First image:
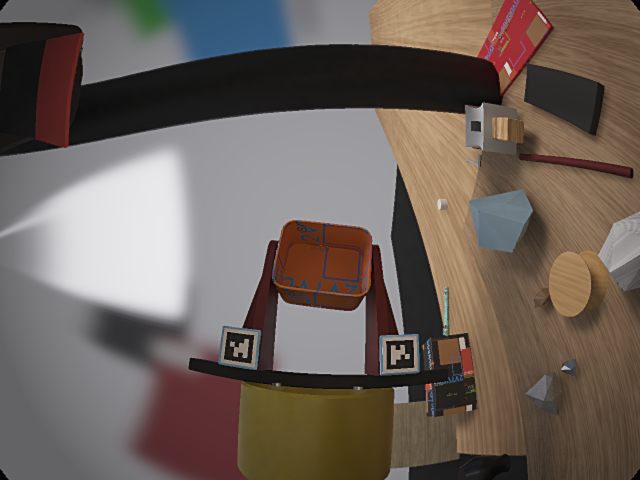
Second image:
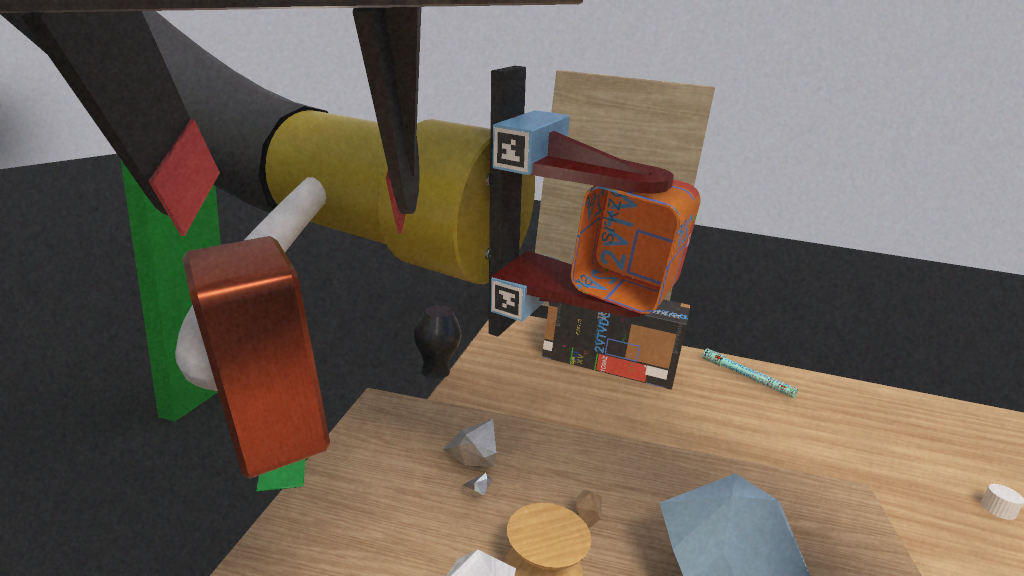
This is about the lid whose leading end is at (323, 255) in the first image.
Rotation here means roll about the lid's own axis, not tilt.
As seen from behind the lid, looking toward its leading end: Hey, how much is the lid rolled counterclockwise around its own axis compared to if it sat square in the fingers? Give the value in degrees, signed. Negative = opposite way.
5
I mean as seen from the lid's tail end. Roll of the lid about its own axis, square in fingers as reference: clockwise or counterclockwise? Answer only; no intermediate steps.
counterclockwise
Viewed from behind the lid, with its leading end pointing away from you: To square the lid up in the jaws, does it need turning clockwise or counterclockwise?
clockwise
